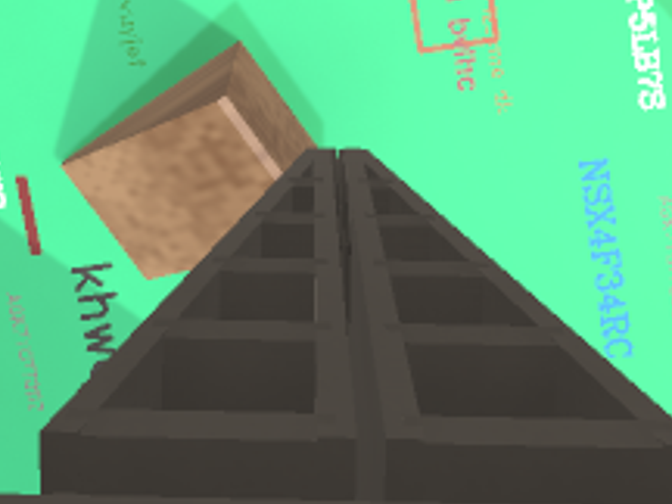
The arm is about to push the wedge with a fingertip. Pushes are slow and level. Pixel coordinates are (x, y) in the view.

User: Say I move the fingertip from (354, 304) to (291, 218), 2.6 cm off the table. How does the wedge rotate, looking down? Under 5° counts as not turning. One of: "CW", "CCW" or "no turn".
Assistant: CCW

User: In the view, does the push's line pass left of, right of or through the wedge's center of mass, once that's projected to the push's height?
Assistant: Right of it

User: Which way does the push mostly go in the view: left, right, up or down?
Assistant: up
